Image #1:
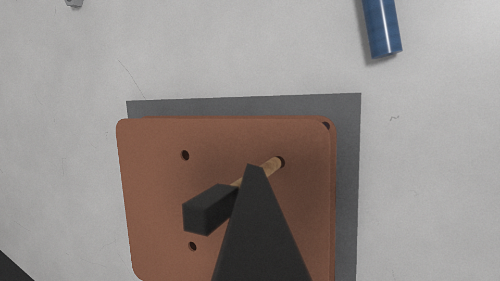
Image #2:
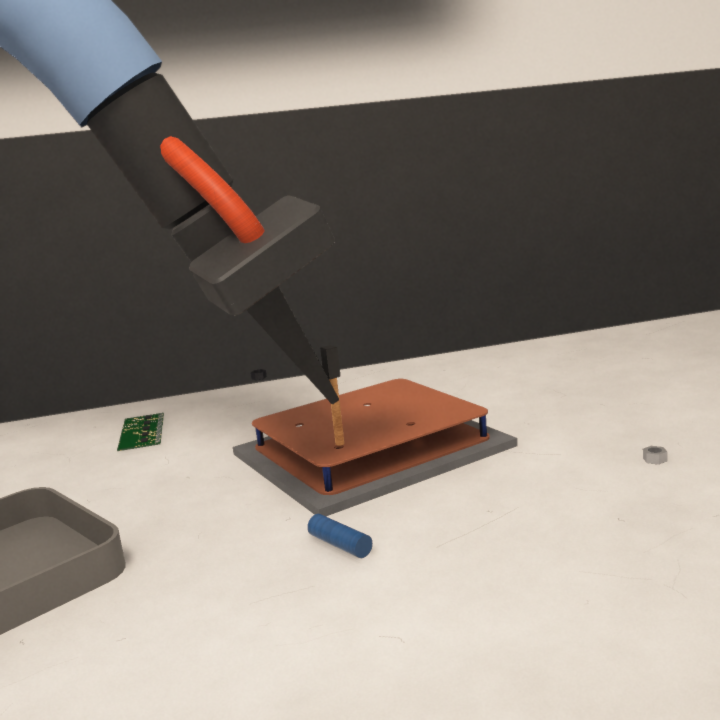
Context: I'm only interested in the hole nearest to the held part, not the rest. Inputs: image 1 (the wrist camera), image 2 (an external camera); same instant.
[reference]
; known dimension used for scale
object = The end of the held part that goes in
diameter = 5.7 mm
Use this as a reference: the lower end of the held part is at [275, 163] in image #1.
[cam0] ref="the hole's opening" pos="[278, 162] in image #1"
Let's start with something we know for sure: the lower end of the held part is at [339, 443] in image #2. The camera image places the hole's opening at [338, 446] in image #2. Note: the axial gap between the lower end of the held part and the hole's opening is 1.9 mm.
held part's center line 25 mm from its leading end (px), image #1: [253, 178]
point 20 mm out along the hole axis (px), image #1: [262, 174]
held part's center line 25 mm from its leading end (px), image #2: [335, 406]
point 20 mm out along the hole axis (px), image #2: [335, 417]
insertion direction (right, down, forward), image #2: [0.10, 0.96, 0.27]
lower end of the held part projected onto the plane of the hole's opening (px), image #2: [340, 446]
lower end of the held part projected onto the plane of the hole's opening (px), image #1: [276, 162]
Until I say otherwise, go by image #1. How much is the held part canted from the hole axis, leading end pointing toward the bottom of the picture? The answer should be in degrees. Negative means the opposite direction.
0
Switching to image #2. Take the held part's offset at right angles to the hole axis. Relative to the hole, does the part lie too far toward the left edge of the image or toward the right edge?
It lies too far toward the right edge.
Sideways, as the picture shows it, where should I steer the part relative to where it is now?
Further left
